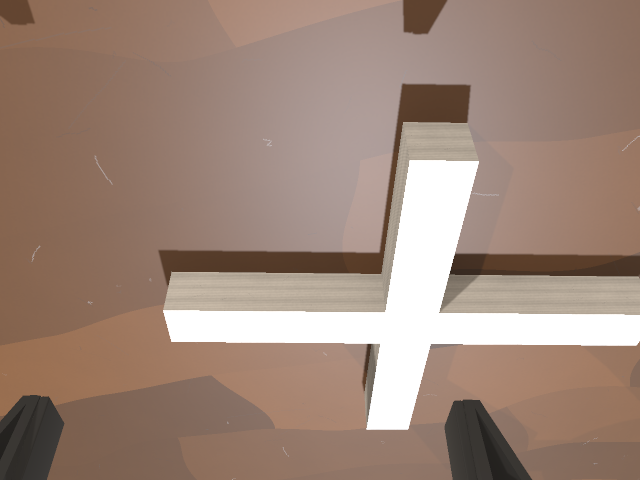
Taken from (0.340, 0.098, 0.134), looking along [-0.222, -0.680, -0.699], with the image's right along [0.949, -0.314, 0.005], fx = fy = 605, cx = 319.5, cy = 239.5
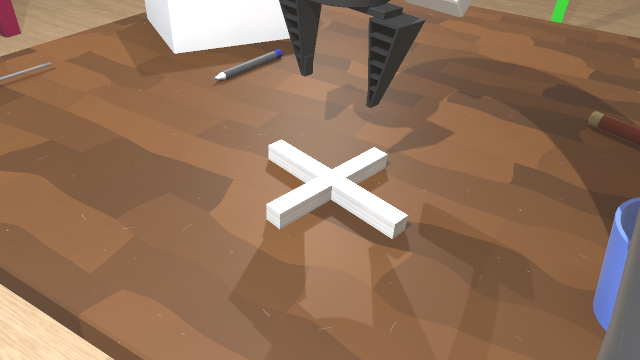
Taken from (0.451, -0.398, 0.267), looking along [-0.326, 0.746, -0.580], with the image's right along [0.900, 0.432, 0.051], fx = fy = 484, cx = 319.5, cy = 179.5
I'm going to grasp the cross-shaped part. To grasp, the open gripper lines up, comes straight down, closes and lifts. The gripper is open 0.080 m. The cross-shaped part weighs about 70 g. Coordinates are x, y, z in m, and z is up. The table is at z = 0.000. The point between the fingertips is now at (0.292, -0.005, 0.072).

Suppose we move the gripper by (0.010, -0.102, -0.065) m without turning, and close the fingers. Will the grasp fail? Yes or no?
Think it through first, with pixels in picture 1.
Open fingertips: (289, 377) and (492, 379)
Their height above the table: 0.008 m
Way in: clear.
The fingers overlap it by 0.009 m from their tips.
Width at the pads: 0.016 m
Once gripped, the pads press on it head-on.
Weight: about 70 g
Center of mass: (406, 309), 0.045 m horizontally from the middle of where it's gripped
The pads can hold that.
Answer: No

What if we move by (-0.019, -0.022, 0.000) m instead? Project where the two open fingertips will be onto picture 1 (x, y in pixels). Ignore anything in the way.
(43, 465) and (382, 468)

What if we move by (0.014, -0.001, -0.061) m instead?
(172, 199) and (466, 204)

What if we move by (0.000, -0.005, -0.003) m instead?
(78, 406) and (449, 409)

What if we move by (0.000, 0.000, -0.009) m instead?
(71, 369) and (441, 373)

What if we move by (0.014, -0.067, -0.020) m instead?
(255, 447) and (522, 449)
